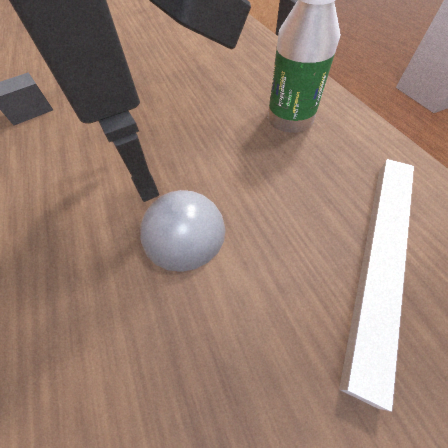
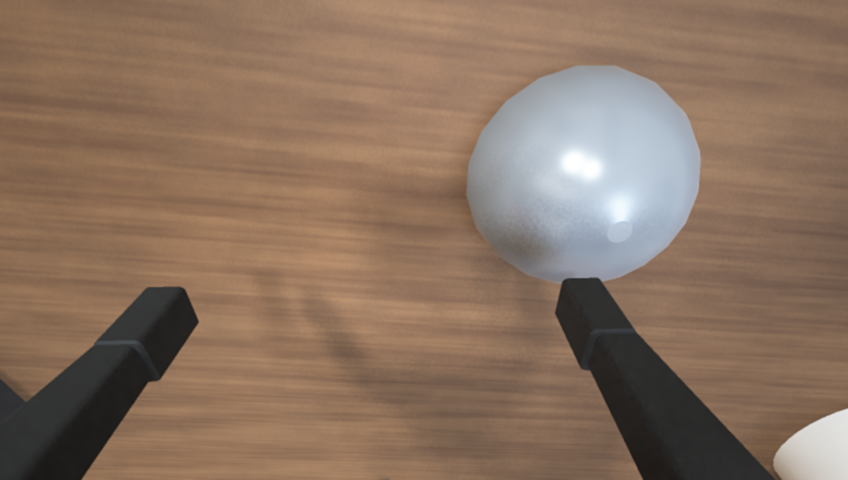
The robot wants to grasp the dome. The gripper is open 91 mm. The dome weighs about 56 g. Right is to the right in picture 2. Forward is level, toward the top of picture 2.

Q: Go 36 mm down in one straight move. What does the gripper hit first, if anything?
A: The dome
